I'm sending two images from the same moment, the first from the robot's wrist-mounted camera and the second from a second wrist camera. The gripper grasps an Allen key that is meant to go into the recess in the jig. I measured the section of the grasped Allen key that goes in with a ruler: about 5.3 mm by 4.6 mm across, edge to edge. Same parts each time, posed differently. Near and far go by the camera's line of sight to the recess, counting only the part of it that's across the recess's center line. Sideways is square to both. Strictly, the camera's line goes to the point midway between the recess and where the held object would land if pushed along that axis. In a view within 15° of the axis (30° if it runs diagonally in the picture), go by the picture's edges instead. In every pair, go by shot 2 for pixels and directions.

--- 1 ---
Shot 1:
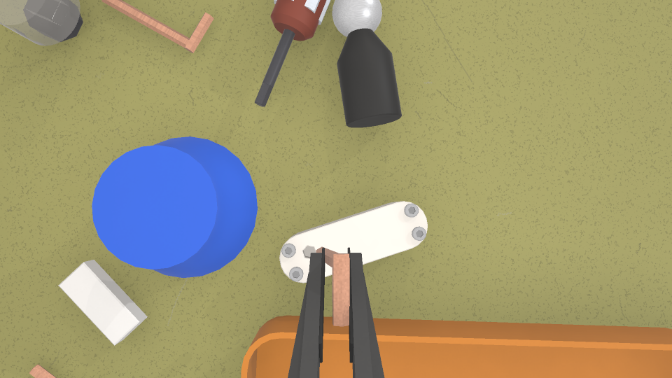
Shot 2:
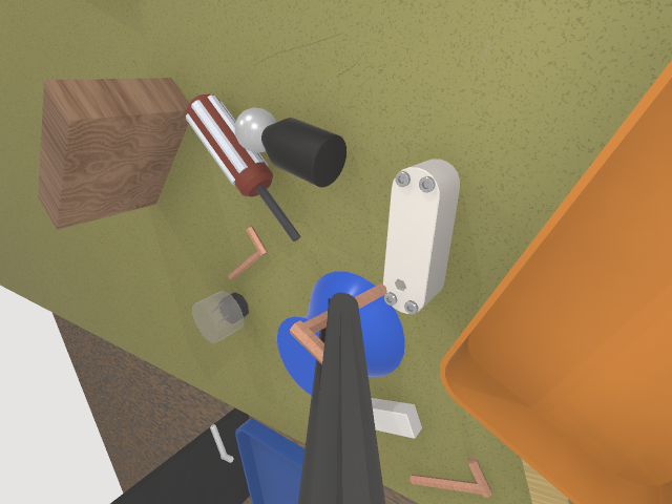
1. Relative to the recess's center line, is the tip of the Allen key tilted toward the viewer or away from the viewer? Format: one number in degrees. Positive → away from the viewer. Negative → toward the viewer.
5
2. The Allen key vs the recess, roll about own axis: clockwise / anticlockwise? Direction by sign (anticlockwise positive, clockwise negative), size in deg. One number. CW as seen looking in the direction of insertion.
-18
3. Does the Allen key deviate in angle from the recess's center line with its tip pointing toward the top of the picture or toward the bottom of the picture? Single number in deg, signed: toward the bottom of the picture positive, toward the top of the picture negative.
5
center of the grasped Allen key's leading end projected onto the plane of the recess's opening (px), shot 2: (402, 274)

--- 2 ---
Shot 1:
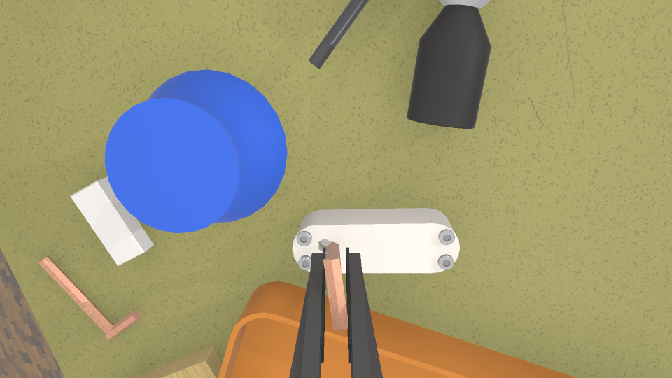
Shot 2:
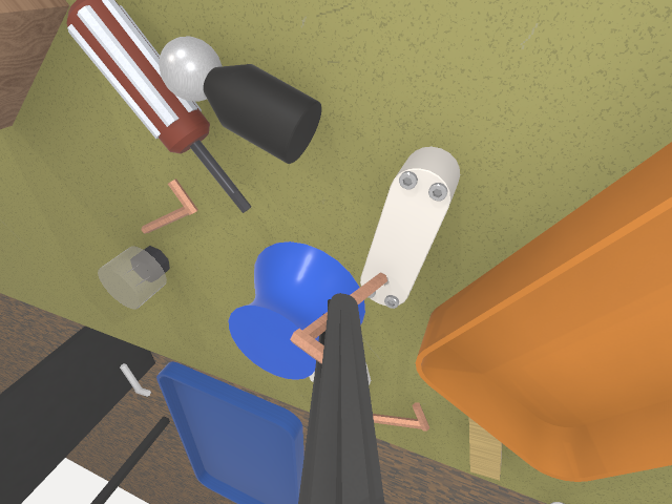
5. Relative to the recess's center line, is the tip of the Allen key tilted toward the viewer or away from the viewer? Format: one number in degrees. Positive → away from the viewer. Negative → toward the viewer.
4
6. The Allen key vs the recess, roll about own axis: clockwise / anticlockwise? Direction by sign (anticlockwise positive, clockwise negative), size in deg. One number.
6
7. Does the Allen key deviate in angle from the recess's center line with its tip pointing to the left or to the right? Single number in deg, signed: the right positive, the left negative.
17
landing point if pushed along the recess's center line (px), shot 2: (384, 274)

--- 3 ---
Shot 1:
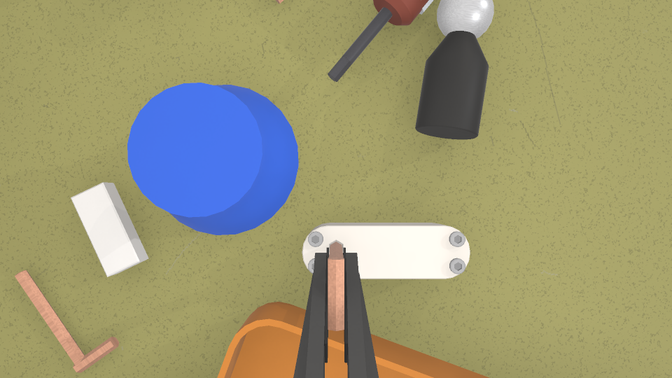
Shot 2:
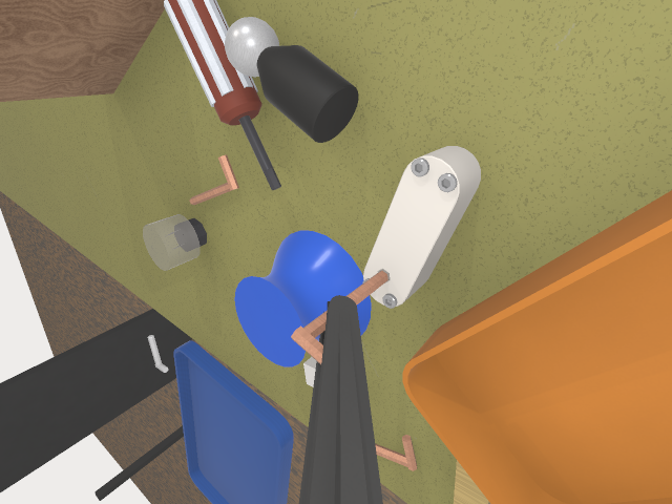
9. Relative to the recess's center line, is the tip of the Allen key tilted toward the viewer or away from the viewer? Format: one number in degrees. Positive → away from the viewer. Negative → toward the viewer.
0
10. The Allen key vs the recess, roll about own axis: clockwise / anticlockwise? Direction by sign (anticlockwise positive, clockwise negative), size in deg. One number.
0
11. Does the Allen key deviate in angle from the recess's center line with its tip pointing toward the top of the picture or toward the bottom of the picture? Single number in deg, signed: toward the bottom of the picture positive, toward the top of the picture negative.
0
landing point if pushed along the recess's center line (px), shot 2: (383, 275)

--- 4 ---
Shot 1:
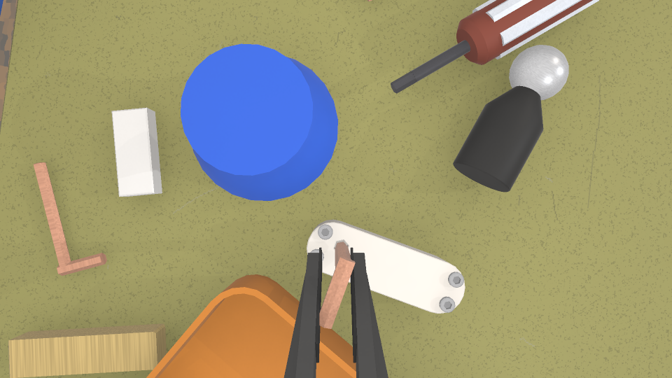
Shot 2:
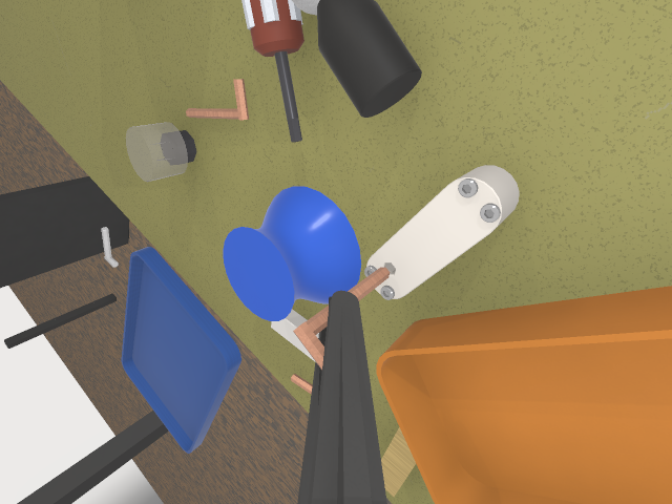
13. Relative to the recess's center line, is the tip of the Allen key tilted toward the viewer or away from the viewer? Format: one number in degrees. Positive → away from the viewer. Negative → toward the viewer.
0
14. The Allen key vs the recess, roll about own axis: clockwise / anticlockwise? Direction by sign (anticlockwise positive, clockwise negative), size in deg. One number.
0
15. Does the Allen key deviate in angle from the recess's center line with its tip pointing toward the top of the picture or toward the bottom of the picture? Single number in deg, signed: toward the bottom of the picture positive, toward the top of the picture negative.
0
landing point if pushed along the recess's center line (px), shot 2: (389, 269)

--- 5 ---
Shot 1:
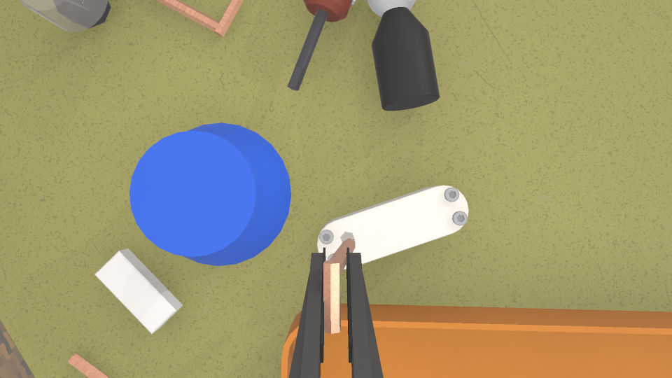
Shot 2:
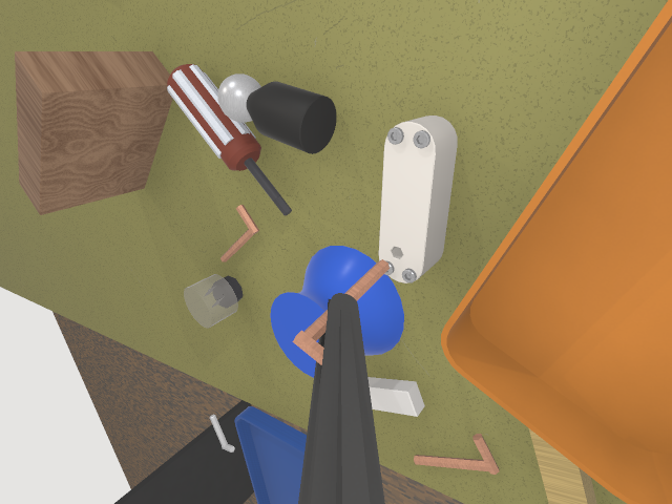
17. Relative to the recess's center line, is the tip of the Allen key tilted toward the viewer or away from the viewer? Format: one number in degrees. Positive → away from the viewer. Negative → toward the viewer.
-6
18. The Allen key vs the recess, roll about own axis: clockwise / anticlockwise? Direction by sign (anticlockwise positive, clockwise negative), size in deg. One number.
-19
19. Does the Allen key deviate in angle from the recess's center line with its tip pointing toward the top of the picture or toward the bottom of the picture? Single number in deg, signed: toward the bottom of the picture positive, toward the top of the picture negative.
-6
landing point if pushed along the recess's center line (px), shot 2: (399, 253)

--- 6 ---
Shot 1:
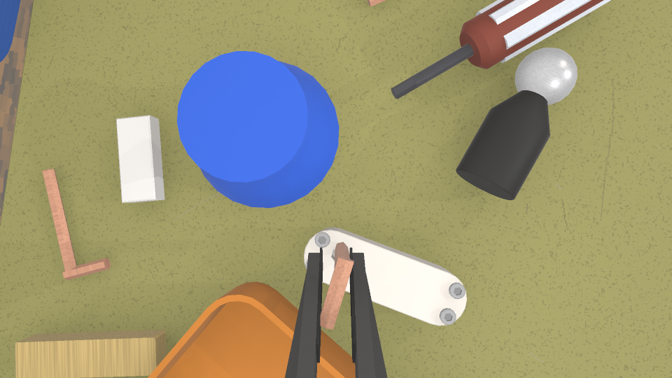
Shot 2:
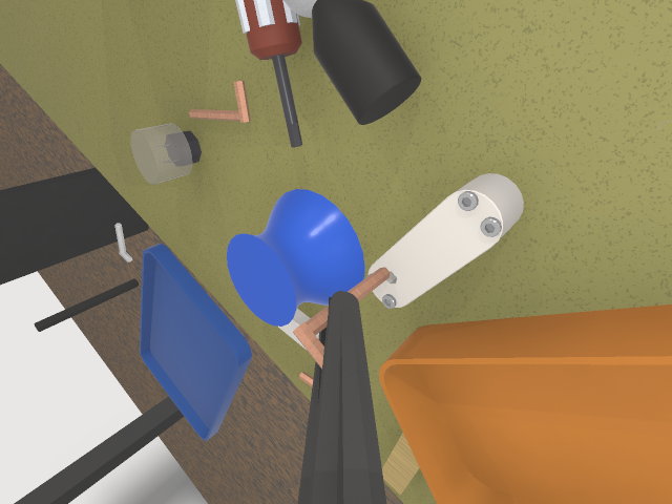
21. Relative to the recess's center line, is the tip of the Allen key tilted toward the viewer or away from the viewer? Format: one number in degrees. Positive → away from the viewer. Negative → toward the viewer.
3
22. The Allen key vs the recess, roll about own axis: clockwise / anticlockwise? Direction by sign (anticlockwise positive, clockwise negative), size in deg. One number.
3
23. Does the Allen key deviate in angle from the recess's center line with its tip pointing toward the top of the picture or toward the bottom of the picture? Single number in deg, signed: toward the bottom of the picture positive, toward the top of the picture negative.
0
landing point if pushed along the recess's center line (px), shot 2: (385, 272)
